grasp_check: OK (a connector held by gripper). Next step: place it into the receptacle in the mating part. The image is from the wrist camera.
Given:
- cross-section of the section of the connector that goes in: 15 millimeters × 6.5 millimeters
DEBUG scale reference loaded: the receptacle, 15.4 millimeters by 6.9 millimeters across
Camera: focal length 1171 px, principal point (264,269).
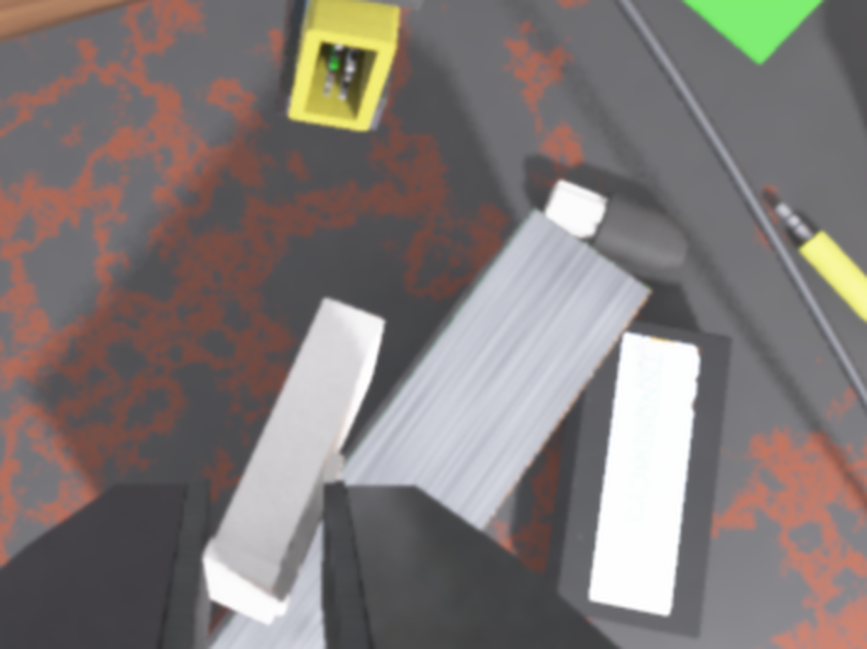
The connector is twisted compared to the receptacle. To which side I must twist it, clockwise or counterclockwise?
Clockwise

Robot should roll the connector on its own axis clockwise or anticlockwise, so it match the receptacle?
clockwise

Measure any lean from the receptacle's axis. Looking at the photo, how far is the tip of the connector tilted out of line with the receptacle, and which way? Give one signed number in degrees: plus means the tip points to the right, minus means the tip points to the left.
16°

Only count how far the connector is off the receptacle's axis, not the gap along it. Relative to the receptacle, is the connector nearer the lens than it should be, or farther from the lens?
Farther

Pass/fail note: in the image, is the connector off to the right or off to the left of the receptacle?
Off to the right

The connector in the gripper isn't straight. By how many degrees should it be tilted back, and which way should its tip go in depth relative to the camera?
3°, tip toward the camera
